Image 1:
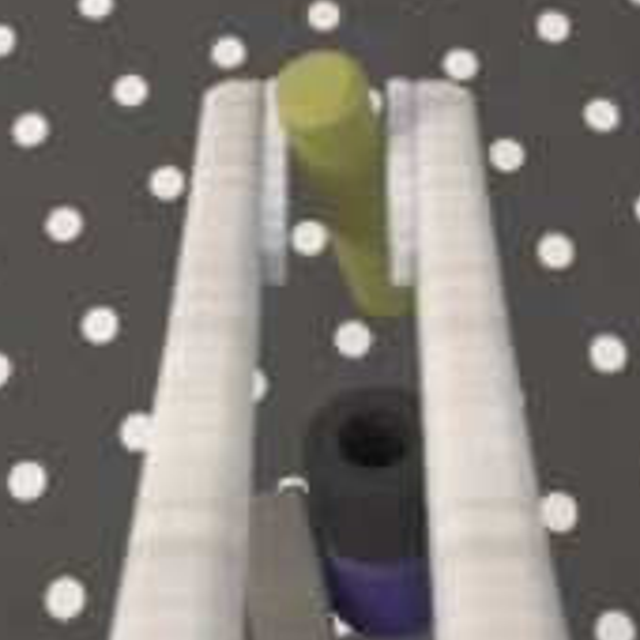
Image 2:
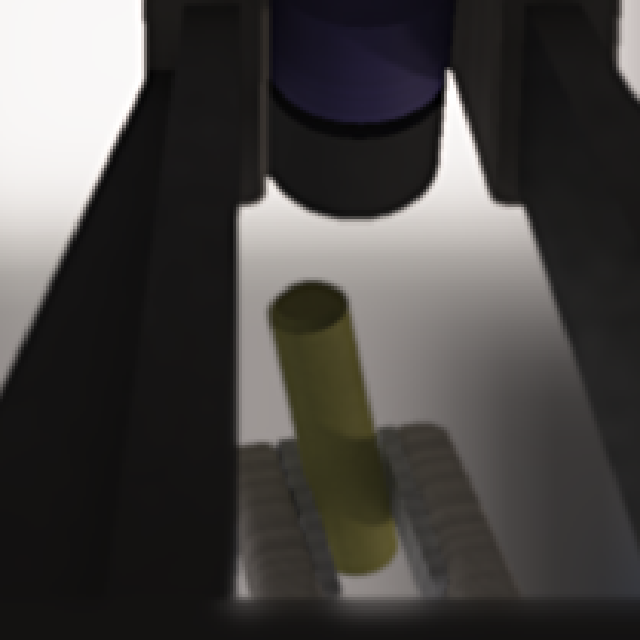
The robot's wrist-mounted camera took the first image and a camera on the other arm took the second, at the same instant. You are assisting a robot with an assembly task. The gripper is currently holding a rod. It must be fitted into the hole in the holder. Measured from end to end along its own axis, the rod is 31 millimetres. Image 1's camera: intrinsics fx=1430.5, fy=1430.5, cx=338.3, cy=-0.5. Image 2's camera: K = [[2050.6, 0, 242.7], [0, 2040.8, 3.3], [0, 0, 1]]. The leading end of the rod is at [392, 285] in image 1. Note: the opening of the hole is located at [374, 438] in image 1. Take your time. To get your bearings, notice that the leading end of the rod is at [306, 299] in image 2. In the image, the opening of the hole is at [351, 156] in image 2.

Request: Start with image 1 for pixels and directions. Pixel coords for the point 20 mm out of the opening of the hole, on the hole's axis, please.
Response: [358, 290]
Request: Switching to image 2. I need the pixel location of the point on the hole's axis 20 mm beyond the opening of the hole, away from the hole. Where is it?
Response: [343, 305]
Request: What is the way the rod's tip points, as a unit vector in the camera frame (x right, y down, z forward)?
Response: [-0.18, -0.85, -0.49]
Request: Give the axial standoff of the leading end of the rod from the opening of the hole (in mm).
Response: 19.5 mm
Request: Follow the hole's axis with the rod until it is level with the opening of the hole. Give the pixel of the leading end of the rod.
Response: [311, 153]
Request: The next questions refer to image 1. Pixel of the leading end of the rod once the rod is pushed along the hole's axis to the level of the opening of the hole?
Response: [405, 429]
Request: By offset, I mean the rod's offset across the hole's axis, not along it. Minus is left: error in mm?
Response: 3.2 mm
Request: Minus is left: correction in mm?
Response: -3.2 mm
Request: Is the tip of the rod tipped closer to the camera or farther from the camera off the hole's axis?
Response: Farther
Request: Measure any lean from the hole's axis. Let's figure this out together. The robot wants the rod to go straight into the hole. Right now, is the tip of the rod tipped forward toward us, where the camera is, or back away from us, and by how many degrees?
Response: Back away from us, 16 degrees.
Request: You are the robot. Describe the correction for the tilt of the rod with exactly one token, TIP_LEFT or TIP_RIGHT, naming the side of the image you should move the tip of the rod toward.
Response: TIP_LEFT
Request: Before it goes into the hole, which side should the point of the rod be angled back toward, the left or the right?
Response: It should be angled back toward the left.
